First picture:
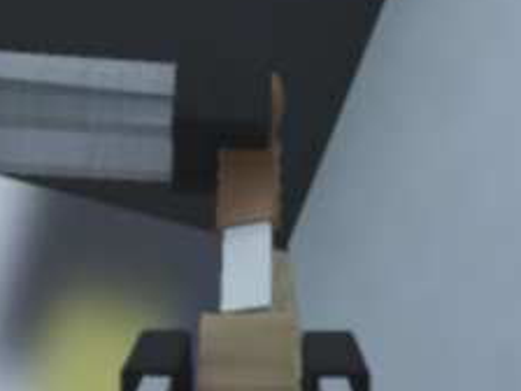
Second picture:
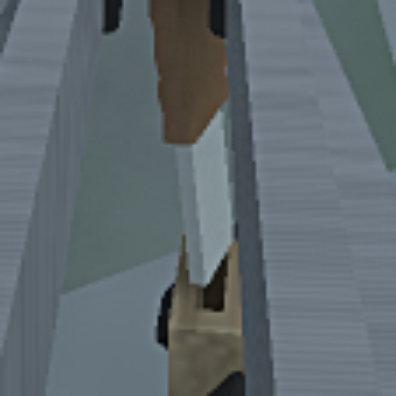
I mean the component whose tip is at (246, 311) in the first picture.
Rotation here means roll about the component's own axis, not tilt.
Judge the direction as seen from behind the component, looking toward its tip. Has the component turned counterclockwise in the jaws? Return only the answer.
No

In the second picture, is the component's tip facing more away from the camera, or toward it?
Away

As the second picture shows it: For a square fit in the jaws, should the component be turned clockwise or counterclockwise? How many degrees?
22.7° counterclockwise
